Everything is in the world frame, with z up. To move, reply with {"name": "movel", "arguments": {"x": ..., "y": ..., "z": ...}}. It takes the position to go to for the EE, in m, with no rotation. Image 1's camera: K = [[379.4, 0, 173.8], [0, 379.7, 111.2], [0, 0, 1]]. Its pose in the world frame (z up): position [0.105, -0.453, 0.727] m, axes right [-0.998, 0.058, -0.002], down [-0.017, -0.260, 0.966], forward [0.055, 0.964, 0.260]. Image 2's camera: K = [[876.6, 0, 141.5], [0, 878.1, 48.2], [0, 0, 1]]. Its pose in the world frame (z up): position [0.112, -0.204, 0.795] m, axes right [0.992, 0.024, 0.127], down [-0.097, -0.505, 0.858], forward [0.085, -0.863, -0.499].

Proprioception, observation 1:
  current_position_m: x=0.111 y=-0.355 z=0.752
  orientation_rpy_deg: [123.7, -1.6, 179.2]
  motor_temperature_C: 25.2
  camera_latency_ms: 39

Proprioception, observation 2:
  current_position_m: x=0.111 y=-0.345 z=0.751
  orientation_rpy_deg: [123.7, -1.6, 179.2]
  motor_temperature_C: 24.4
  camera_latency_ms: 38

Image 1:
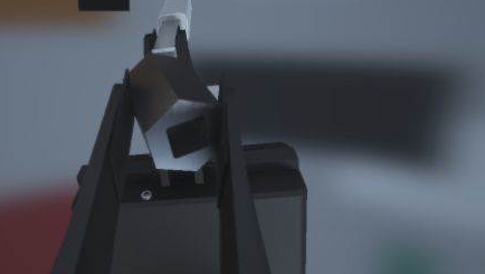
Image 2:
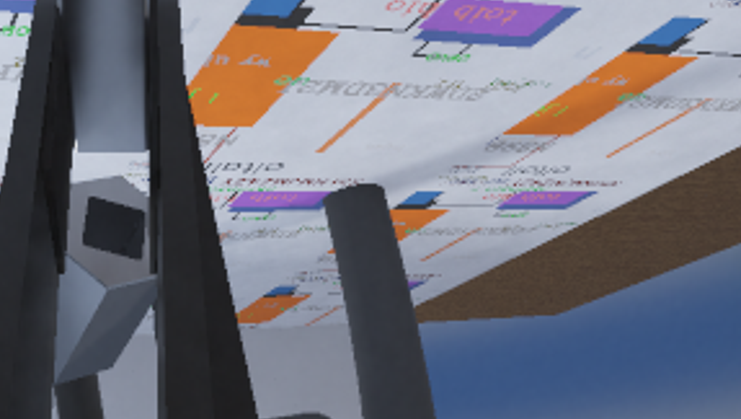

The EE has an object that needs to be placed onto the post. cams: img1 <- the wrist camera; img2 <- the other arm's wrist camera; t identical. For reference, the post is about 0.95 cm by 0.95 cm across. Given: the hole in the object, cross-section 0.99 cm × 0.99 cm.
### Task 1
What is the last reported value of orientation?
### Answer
[123.7, -1.6, 179.2]
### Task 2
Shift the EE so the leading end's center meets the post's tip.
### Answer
{"name": "movel", "arguments": {"x": 0.111, "y": -0.315, "z": 0.748}}
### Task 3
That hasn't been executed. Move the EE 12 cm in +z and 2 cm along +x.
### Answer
{"name": "movel", "arguments": {"x": 0.131, "y": -0.345, "z": 0.871}}
